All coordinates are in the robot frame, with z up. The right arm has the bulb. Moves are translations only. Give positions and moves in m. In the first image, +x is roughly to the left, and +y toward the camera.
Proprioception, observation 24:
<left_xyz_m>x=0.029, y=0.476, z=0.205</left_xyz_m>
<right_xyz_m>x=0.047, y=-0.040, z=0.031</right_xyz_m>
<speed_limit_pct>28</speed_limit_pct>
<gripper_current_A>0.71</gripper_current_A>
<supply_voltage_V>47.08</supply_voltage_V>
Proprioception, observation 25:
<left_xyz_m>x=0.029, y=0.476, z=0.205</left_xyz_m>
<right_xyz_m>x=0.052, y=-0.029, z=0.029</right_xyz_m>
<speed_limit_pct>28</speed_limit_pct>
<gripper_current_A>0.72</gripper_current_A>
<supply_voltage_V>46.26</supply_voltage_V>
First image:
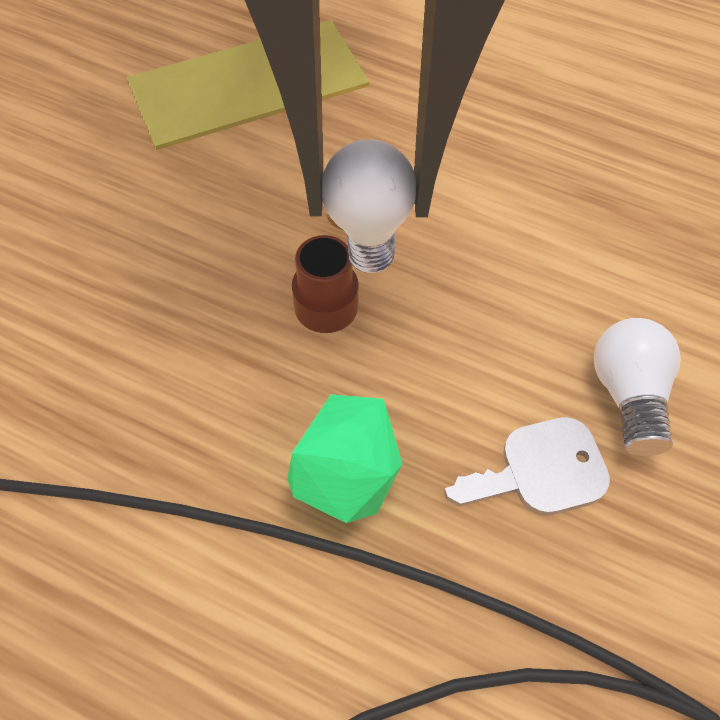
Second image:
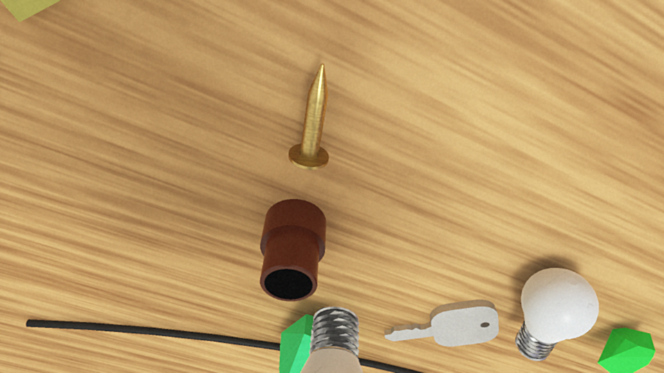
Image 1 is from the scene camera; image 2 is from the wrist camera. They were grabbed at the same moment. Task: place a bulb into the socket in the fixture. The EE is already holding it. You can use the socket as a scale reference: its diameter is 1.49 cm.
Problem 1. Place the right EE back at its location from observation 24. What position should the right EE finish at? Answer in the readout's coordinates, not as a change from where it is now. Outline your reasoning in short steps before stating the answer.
Now at x=0.052, y=-0.029, z=0.029
Move by x=-0.005, y=-0.011, z=0.002
x: 0.052 - 0.005 = 0.047
y: -0.029 - 0.011 = -0.040
z: 0.029 + 0.002 = 0.031
=> x=0.047, y=-0.040, z=0.031
